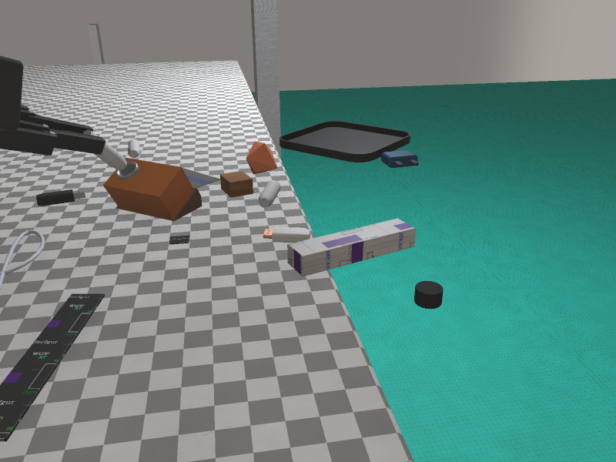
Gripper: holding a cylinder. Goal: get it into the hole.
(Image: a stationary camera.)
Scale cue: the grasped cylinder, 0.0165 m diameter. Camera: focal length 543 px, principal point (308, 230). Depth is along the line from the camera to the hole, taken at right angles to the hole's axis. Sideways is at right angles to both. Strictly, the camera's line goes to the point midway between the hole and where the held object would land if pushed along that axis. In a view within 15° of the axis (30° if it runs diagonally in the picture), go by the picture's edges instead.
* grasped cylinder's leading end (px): (123, 165)
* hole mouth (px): (126, 169)
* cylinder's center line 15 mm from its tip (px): (112, 157)
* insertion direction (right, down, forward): [0.22, 0.63, 0.74]
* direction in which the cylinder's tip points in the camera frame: [0.47, 0.47, 0.75]
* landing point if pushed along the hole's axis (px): (125, 169)
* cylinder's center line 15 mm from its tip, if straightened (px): (116, 155)
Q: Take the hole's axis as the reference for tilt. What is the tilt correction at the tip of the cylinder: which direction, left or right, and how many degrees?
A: Left, 17°
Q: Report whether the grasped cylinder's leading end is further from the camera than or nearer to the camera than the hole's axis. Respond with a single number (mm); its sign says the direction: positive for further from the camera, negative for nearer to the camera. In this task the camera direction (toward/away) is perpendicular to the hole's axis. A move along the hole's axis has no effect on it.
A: 0
